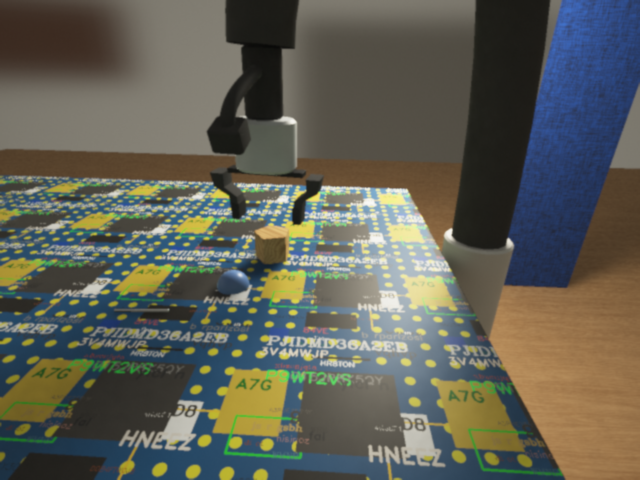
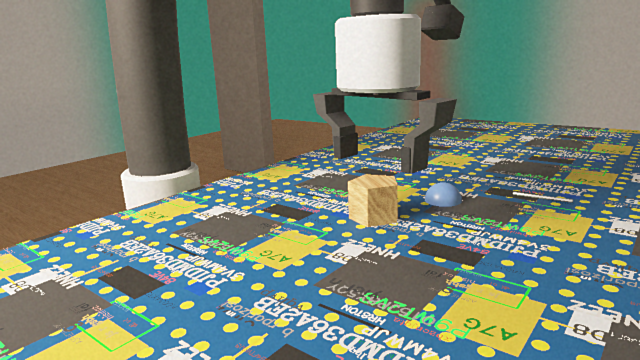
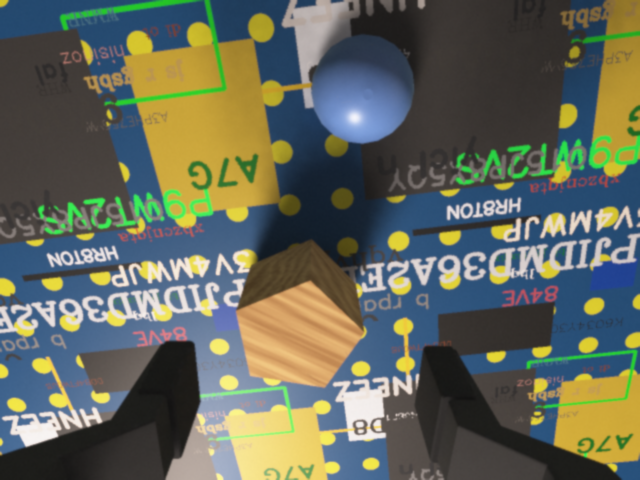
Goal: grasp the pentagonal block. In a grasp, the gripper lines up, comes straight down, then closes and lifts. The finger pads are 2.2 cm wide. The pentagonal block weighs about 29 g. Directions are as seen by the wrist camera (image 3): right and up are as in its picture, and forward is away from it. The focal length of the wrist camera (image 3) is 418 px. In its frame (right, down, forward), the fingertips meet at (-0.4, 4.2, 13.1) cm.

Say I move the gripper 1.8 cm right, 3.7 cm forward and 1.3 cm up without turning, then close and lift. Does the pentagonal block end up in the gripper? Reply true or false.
false

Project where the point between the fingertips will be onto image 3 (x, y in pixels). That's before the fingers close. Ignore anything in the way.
(355, 311)

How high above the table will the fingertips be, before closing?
1.4 cm

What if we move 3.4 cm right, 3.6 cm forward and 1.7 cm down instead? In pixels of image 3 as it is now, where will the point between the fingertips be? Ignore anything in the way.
(396, 387)

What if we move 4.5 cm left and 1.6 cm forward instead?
(183, 360)

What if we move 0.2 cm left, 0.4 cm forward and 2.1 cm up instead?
(302, 304)

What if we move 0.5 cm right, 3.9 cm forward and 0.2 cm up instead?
(324, 339)

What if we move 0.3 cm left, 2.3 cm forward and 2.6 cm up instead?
(303, 284)

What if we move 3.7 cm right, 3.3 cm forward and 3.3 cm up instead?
(404, 264)
